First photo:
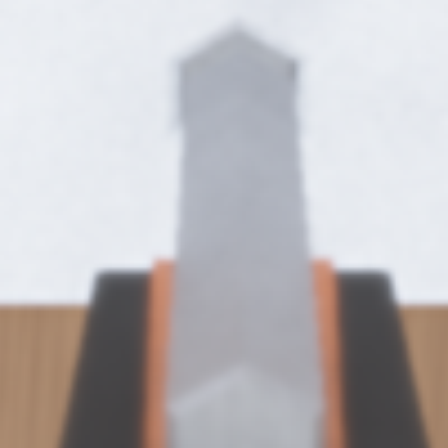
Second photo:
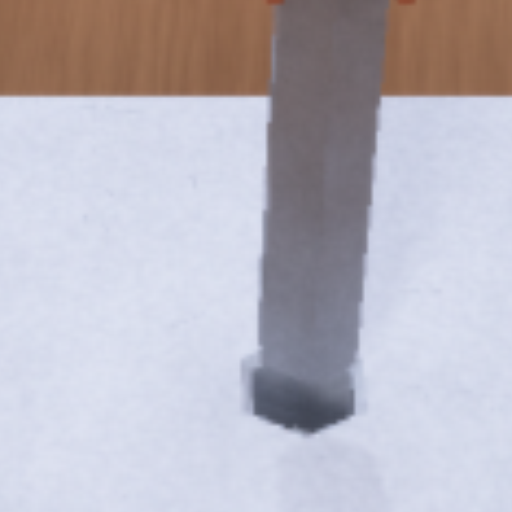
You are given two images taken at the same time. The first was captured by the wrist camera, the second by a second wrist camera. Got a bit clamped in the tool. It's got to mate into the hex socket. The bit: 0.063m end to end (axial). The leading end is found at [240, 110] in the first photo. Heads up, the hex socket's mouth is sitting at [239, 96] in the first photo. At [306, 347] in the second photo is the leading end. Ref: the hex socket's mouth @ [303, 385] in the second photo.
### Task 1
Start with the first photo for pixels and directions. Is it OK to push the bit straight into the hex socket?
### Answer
Yes. It's lined up and straight, so slide it straight in.
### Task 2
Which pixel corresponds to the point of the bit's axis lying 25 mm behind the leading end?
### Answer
[241, 217]
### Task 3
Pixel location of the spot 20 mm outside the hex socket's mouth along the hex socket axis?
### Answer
[240, 176]
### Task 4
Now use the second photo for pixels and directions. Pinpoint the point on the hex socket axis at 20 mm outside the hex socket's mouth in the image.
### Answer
[316, 195]
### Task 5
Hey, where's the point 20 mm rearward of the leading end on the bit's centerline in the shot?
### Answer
[320, 152]
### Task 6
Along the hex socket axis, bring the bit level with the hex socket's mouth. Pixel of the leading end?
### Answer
[304, 384]
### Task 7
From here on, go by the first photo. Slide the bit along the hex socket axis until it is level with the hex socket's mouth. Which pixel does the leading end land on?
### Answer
[240, 95]
